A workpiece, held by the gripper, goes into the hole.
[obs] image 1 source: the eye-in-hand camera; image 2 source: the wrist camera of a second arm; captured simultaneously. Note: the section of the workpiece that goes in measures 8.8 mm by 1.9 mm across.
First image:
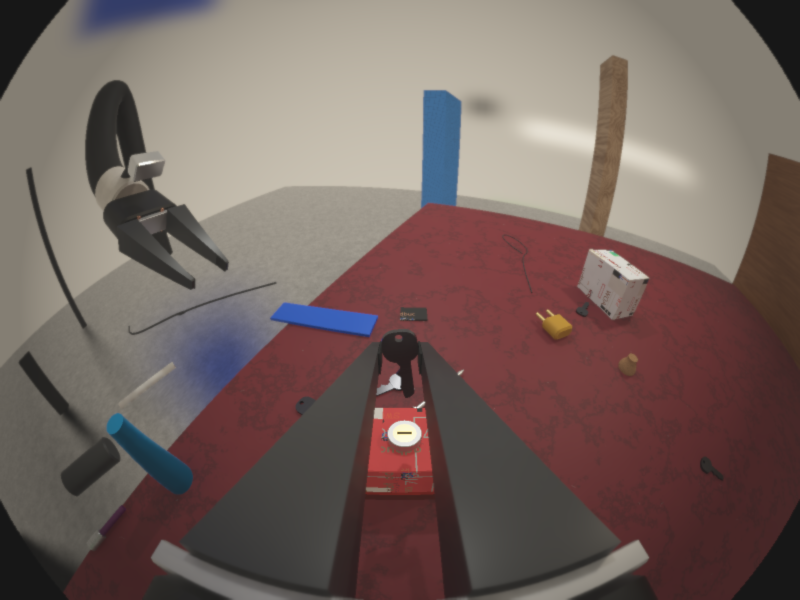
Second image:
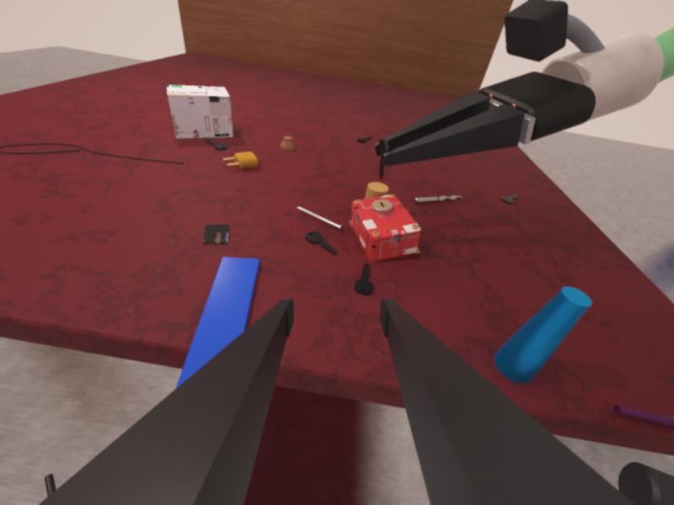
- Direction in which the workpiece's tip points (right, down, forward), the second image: [0.04, 0.65, 0.75]

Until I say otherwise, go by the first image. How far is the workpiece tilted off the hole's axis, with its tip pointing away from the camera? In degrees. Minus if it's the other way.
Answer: -3

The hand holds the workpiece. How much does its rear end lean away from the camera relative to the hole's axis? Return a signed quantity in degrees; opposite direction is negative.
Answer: 3
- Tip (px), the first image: (407, 396)
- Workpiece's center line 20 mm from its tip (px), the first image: (403, 369)
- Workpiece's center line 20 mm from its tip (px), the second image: (382, 162)
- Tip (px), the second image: (381, 179)

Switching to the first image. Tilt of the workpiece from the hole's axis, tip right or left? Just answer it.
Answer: Right

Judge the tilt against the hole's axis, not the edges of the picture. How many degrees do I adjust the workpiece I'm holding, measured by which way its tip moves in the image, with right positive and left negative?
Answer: -7°

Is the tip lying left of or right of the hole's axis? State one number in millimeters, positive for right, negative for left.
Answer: 1

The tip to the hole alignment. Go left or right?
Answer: Left
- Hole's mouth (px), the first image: (404, 433)
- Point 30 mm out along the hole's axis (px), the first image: (405, 401)
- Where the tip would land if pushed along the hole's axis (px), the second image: (379, 204)
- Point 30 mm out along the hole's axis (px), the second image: (384, 180)
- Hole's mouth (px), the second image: (382, 204)

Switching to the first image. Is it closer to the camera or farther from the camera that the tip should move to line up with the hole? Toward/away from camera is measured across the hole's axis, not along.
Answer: Closer

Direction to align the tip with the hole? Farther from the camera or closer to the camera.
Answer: Closer

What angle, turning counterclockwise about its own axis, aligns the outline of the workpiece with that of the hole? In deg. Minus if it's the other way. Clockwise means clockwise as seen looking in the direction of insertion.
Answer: 0
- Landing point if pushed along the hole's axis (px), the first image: (406, 429)
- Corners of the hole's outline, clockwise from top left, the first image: (397, 431), (411, 431), (412, 434), (397, 434)
